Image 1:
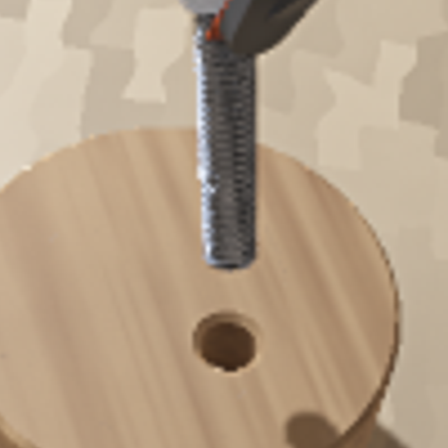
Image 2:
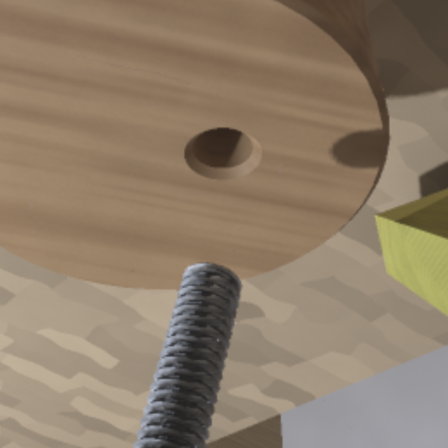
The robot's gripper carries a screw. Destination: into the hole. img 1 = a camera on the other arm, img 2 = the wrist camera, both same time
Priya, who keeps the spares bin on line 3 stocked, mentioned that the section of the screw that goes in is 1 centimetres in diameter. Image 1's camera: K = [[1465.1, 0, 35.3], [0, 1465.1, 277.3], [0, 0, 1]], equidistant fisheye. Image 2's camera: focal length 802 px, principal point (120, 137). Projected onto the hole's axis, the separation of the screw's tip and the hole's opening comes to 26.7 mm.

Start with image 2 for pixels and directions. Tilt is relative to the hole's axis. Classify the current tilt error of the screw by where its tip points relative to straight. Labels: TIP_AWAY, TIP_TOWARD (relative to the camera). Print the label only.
TIP_AWAY
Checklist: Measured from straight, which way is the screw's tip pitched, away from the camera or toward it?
The tip is pitched 2° away from the camera.
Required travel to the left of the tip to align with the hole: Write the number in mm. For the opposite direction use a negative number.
-1.9
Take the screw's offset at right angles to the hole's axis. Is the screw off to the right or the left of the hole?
It's off to the left.
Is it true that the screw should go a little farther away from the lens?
No
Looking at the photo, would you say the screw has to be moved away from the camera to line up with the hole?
No
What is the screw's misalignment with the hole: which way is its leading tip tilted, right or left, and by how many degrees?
Right, 12 degrees
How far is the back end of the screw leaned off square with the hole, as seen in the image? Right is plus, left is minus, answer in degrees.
-12°
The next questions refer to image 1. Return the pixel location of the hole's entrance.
(229, 342)
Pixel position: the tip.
(230, 255)
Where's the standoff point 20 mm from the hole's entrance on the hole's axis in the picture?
(238, 281)
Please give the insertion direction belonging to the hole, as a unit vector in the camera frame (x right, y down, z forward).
[0.02, 0.58, 0.81]
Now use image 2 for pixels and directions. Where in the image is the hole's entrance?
(222, 154)
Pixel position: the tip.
(213, 279)
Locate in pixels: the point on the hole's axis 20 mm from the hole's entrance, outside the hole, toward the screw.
(224, 242)
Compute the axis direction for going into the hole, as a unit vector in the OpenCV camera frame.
[0.07, -0.72, 0.69]
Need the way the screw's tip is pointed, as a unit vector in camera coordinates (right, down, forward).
[0.28, -0.69, 0.67]
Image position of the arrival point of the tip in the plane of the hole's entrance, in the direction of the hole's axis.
(212, 158)
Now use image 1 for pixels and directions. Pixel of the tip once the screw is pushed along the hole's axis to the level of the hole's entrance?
(218, 337)
